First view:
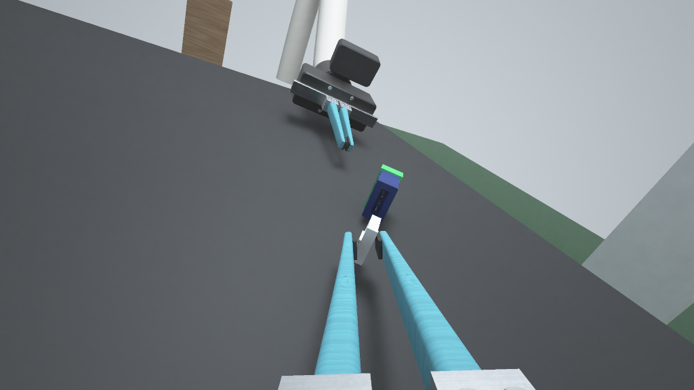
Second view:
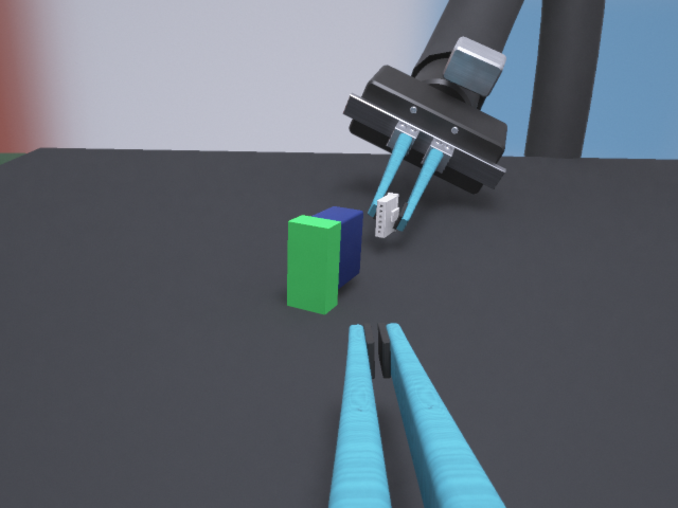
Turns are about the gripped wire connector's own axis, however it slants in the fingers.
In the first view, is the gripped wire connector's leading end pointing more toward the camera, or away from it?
Away
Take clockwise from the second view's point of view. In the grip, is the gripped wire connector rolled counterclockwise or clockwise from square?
Counterclockwise
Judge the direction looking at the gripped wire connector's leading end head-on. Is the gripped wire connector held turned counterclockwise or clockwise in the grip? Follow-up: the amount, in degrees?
Counterclockwise, 23°
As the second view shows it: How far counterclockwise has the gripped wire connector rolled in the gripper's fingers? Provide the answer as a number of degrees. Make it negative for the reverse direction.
23
